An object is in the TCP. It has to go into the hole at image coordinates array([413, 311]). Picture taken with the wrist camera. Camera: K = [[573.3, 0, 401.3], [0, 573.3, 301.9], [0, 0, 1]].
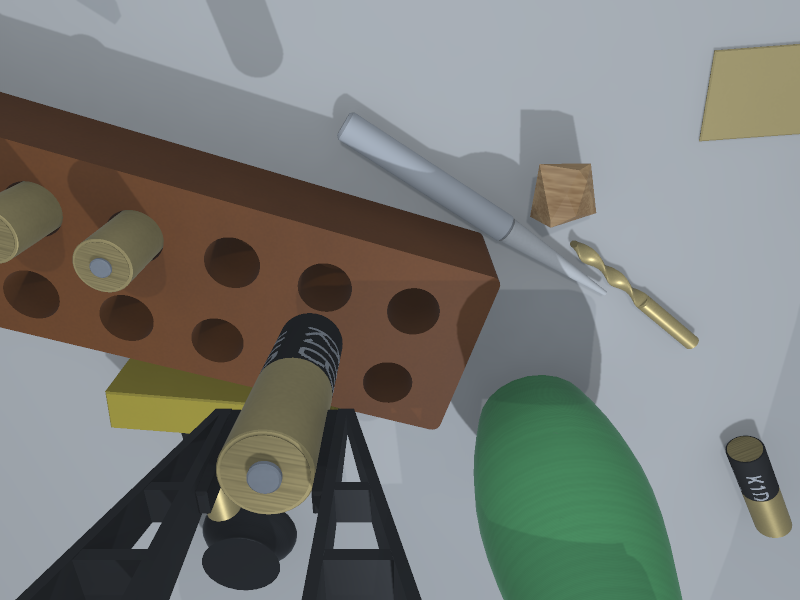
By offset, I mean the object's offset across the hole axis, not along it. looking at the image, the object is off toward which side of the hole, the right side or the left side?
the left side

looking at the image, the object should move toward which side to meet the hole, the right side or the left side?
the right side

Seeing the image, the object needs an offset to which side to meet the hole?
The right

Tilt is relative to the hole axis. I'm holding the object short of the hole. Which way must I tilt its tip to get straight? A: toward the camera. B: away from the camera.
A

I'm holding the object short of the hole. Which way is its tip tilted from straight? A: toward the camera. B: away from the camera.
B

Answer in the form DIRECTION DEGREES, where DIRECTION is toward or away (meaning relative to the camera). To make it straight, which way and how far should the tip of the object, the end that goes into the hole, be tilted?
toward 10

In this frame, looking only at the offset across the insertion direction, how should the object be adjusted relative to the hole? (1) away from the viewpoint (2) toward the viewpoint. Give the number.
1

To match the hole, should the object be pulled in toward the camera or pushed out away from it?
Pushed out
